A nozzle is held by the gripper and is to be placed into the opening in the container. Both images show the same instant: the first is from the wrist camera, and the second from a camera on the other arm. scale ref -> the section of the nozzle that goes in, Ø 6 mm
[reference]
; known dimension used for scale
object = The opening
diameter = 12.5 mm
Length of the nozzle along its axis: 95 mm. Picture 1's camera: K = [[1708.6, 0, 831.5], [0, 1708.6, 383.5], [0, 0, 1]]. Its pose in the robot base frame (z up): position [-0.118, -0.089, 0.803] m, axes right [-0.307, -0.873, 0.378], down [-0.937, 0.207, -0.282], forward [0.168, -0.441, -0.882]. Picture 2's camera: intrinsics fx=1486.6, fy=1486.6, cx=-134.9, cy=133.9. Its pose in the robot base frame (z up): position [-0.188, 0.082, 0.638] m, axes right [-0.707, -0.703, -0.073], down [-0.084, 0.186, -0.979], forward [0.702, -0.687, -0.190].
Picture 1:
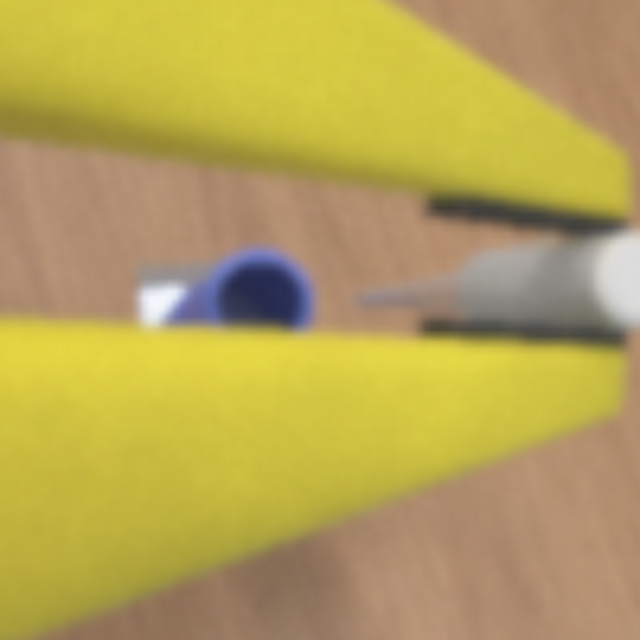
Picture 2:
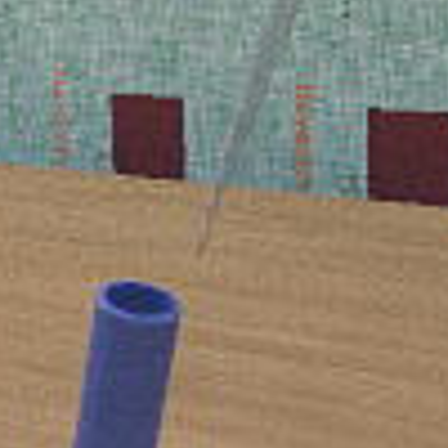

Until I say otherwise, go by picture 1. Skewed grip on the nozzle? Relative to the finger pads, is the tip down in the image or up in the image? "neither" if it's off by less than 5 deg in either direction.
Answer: neither
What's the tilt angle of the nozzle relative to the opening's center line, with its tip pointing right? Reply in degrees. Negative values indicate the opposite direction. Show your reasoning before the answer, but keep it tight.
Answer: Tip at [357, 299]
50 mm back along its center line: [481, 291]
If it were straight, that would be at [425, 263]
The difference has a component of 56.6 px right
At about 8.35 px/mm, that's 56.6 / 8.35 = 6.8 mm
Its back end leans asin(6.8 / 50) = 8° that way, so its tip points left
Final answer: -8
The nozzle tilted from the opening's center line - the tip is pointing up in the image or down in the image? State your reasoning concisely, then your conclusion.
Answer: Tip at [357, 299]
50 mm back along its center line: [481, 291]
If it were straight, that would be at [425, 263]
The difference has a component of 24.4 px down in the image
At about 8.3 px/mm, that's 24.4 / 8.3 = 2.9 mm
Its back end leans asin(2.9 / 50) = 3° that way, so its tip points up in the image
Final answer: Up
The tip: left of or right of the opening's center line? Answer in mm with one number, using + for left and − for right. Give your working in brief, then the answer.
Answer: Tip at [357, 299], opening at [261, 301]
Gap along the axis ≈ 6.0 mm
Pushed straight in, it lands at [351, 303]
Its miss has a component of 90.2 px right
Scale that way ≈ 7.04 px/mm
Offset = 90.2 / 7.04 = 12.8 mm
Final answer: -12.8
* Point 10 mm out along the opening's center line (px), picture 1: [268, 295]
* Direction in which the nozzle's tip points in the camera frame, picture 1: [-0.53, -0.02, 0.85]
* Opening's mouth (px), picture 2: [139, 299]
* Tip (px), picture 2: [196, 256]
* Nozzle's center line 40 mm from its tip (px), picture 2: [266, 51]
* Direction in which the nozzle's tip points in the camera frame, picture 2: [-0.22, 0.91, 0.35]
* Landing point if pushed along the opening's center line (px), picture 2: [191, 285]
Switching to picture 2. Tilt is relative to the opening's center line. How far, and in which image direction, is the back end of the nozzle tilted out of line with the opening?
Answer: 8° to the right
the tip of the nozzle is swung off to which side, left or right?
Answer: left
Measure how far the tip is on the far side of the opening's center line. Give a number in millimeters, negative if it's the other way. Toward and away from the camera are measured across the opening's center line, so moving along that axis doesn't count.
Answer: 9.5
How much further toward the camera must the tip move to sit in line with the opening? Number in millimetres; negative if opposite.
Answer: 9.5
